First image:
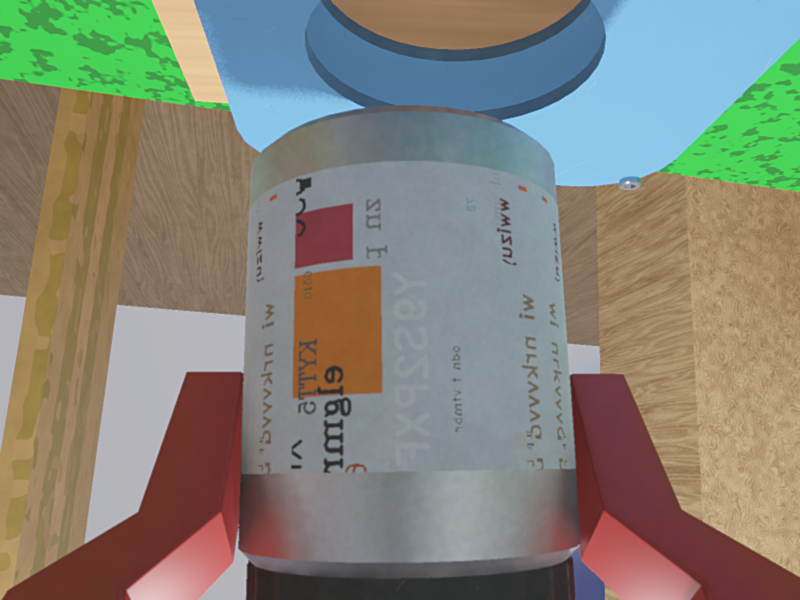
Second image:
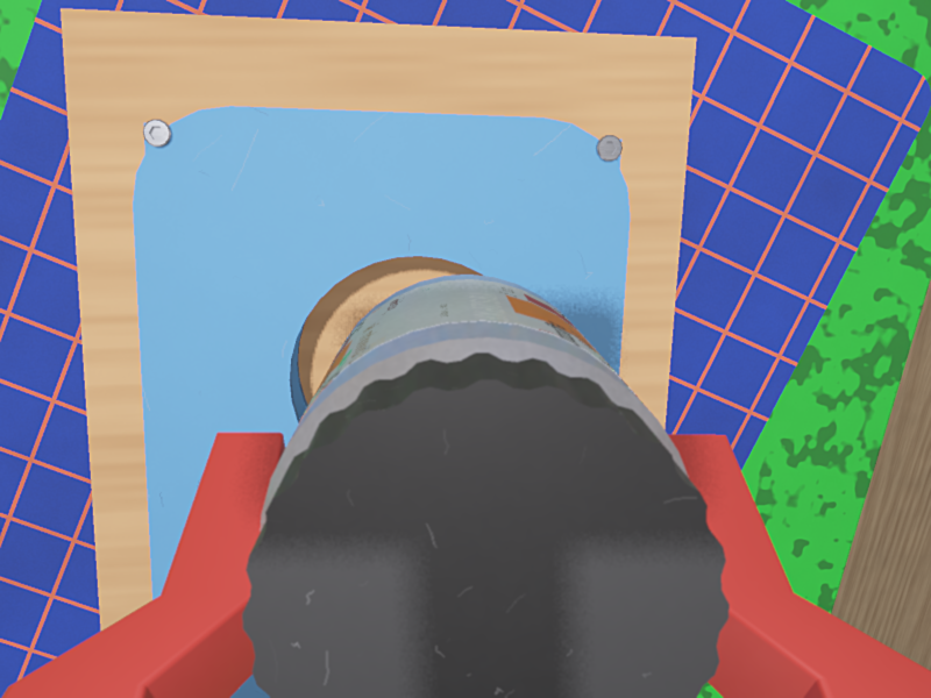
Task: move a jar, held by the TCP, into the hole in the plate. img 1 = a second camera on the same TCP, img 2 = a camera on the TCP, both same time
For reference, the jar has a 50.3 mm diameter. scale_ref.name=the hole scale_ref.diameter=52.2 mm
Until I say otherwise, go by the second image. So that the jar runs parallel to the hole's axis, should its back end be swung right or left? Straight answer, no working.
Right

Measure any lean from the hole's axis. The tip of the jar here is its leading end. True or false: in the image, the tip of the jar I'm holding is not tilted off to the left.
True

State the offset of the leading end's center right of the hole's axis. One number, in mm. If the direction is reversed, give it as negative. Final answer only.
8.0

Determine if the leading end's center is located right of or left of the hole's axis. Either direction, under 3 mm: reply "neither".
Right
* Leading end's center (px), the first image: [402, 172]
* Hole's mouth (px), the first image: [452, 55]
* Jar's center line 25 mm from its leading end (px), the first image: [405, 316]
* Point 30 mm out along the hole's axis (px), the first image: [448, 215]
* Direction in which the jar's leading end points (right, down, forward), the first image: [-0.02, -0.97, 0.23]
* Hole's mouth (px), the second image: [416, 381]
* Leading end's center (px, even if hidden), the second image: [464, 409]
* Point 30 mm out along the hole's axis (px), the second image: [422, 422]
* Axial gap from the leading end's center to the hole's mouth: 22.5 mm
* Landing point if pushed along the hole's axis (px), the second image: [454, 379]
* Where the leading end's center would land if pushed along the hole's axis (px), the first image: [407, 53]

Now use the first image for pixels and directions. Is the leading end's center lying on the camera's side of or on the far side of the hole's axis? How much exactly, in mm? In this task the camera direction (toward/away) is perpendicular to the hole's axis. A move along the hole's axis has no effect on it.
0.4 mm to the camera's side

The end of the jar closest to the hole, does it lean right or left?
It leans left.

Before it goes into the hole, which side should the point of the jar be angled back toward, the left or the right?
It should be angled back toward the right.
